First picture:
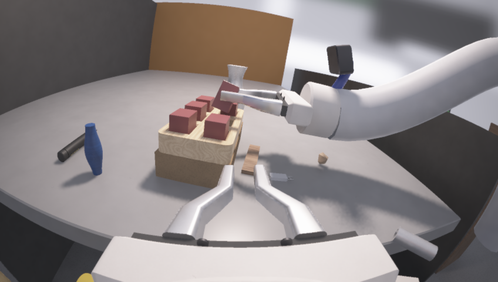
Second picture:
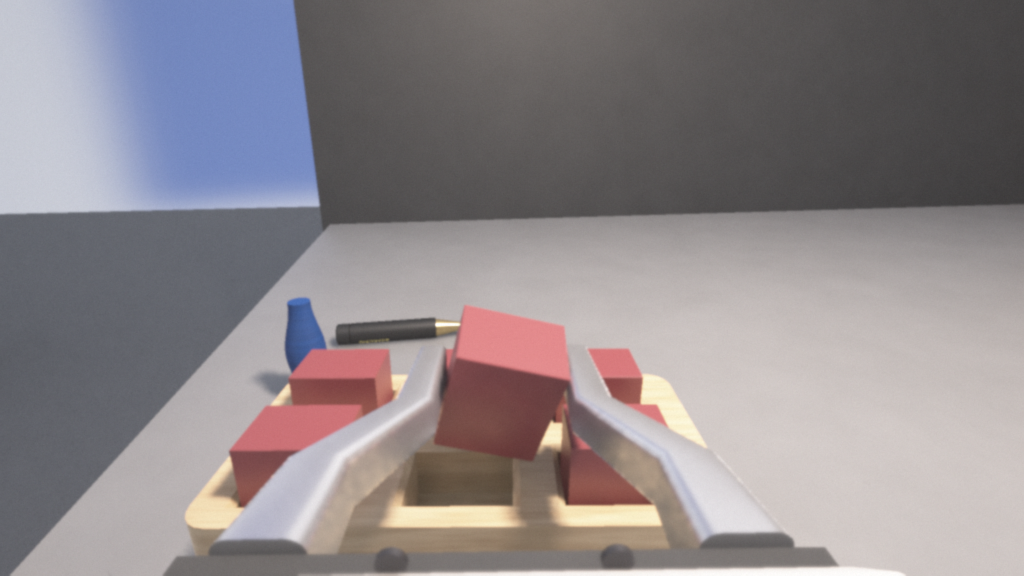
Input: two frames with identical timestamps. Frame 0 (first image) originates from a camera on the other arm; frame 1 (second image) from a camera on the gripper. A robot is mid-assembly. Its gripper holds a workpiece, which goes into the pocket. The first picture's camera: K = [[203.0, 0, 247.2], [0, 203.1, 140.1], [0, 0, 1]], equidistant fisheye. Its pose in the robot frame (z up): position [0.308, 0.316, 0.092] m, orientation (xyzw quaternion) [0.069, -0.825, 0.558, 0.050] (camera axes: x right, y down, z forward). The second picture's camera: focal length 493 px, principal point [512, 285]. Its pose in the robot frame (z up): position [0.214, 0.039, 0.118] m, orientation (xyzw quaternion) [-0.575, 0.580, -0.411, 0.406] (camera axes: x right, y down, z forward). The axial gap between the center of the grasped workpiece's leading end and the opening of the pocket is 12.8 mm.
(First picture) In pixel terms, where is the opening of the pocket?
[223, 120]

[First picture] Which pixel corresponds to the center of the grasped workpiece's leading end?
[220, 109]

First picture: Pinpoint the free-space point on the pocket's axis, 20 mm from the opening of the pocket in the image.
[225, 106]

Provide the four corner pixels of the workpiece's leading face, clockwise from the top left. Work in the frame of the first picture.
[211, 105], [214, 106], [228, 113], [227, 113]

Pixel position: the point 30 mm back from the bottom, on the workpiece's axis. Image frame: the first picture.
[229, 90]

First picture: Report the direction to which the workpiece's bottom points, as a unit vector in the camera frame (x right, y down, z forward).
[-0.43, 0.90, 0.12]

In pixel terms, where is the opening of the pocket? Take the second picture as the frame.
[461, 472]

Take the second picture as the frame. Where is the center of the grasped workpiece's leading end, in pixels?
[485, 423]

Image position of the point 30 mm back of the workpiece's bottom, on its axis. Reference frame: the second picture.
[508, 359]

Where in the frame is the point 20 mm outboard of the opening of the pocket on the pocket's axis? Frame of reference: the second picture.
[458, 419]

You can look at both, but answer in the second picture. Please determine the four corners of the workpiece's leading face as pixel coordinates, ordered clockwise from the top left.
[442, 388], [531, 405], [532, 462], [432, 444]

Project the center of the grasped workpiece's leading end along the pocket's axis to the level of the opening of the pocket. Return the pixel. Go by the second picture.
[486, 456]

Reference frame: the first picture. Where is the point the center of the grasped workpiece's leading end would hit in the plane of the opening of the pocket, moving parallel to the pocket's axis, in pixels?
[219, 118]

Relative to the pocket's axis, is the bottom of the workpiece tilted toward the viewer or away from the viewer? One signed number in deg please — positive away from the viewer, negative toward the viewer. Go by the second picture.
+17

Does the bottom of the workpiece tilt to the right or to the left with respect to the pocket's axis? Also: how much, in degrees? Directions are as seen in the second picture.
Left, 13°

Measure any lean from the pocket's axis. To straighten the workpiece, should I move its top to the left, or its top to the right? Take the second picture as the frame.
Top to the left

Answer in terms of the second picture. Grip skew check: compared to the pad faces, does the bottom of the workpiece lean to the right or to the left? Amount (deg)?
Left, 14°

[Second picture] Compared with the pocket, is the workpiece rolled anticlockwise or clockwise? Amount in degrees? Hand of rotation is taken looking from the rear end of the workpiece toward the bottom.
0°

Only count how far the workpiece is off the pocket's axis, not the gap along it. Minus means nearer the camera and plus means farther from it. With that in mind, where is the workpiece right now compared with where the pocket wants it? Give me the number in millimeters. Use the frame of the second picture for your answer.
+7.1 mm

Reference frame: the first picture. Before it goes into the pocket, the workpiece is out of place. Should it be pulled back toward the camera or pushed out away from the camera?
Pulled back

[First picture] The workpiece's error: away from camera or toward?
Away from the camera.
